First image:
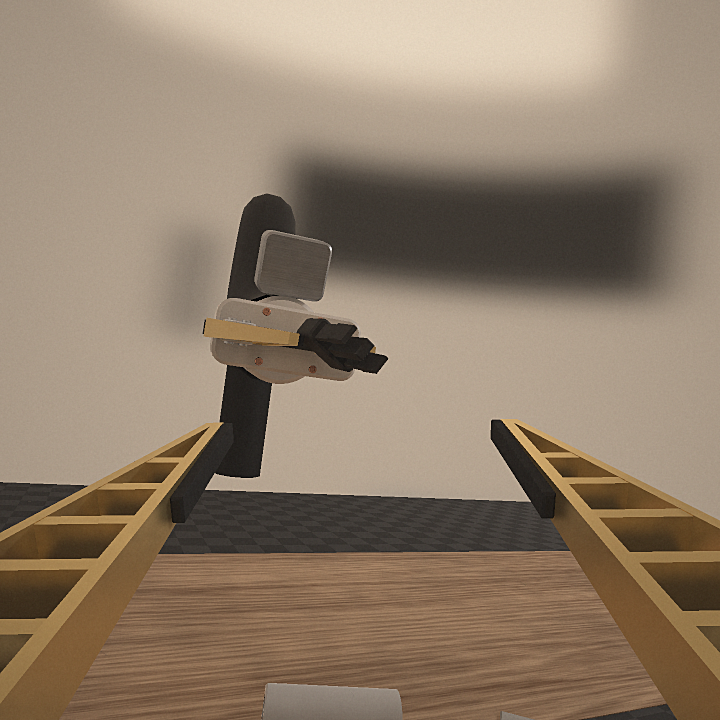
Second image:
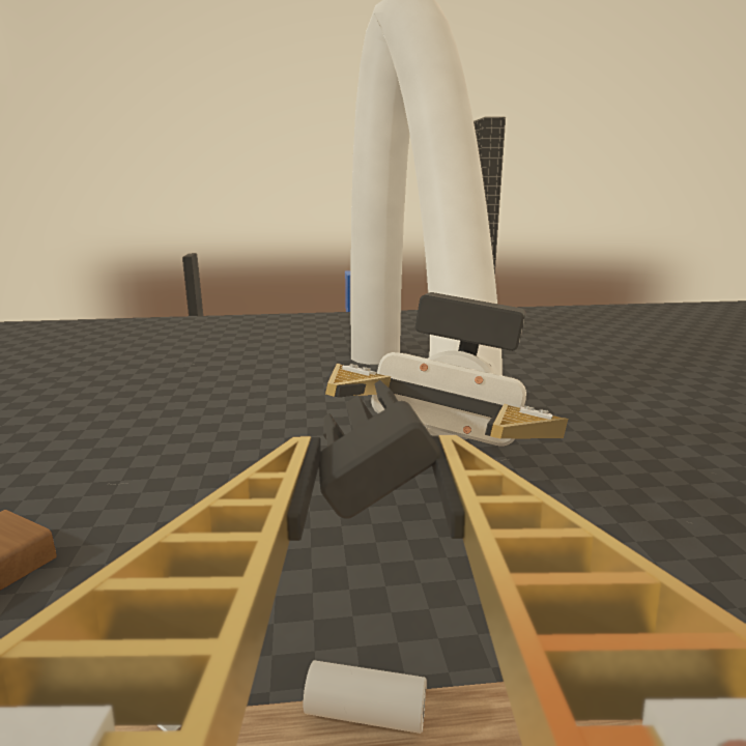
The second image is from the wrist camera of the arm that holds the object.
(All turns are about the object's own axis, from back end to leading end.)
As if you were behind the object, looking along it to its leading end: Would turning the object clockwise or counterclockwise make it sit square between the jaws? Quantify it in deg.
Clockwise, 32 degrees
